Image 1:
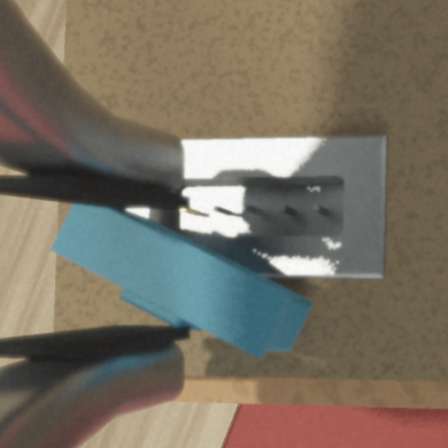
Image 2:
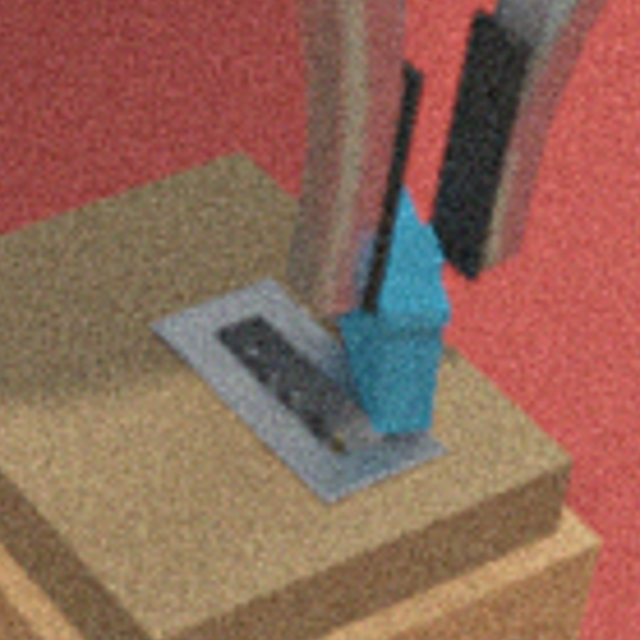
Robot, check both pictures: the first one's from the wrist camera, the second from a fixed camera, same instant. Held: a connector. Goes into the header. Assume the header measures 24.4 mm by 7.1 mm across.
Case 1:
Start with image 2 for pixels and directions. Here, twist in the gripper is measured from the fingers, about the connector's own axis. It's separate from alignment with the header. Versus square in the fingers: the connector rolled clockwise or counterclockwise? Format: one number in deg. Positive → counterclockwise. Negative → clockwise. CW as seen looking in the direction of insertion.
-26

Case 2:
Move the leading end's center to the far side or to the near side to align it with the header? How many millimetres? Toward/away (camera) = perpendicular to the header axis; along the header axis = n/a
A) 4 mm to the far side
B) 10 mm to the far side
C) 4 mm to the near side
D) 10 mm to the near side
C

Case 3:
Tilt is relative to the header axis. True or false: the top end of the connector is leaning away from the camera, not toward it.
True

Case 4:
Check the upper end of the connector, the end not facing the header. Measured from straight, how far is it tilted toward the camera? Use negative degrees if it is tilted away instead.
-3°

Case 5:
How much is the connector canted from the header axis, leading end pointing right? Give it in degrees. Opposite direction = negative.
2

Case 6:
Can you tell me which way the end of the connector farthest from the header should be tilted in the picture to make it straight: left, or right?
Right

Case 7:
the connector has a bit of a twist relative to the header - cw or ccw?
cw
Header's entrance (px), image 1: (244, 206)
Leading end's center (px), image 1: (213, 282)
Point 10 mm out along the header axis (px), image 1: (215, 194)
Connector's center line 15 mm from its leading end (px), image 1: (173, 273)
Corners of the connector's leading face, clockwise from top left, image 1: (140, 214), (314, 302), (289, 353), (115, 263)
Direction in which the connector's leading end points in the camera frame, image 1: [0.13, 0.07, 0.99]
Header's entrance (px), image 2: (297, 383)
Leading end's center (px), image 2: (381, 367)
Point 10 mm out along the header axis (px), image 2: (306, 313)
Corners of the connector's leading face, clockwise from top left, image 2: (332, 305), (389, 302), (432, 431), (373, 435)
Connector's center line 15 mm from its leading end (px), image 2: (392, 256)
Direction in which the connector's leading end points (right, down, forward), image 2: [-0.03, 0.71, 0.71]
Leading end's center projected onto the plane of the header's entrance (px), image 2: (380, 373)
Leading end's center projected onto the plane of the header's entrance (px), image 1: (216, 283)
